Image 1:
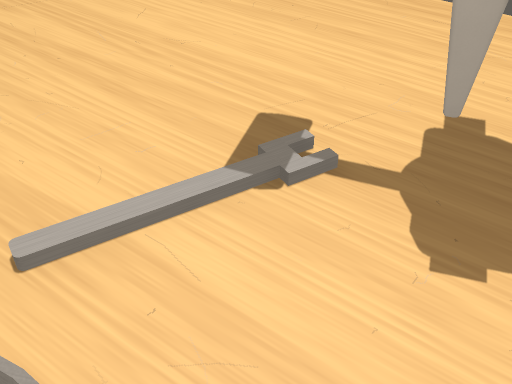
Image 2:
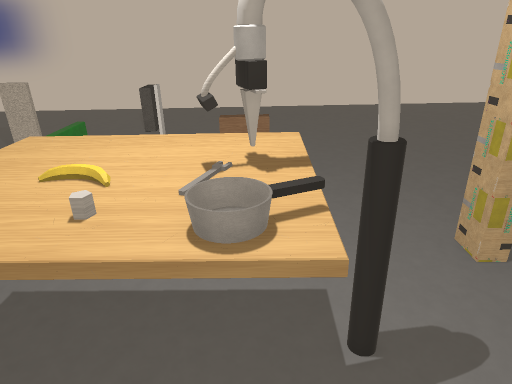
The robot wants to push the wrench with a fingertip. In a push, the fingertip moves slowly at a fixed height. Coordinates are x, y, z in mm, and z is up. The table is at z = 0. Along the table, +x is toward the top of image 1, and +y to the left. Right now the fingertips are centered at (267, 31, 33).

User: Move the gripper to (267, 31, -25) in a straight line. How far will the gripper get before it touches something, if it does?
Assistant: About 34 mm
